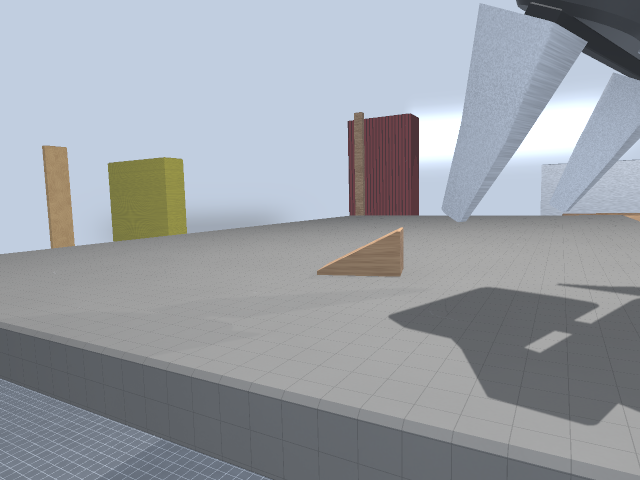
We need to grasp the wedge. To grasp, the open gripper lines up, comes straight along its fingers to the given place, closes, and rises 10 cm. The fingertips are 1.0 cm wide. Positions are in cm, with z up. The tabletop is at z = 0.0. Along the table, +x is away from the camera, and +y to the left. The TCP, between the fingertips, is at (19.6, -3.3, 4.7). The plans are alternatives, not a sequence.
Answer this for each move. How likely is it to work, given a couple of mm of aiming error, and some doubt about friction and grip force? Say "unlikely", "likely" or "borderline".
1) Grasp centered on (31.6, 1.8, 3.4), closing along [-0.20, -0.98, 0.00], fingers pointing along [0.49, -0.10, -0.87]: unlikely
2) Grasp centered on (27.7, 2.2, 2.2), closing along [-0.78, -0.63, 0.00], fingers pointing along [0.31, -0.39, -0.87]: unlikely
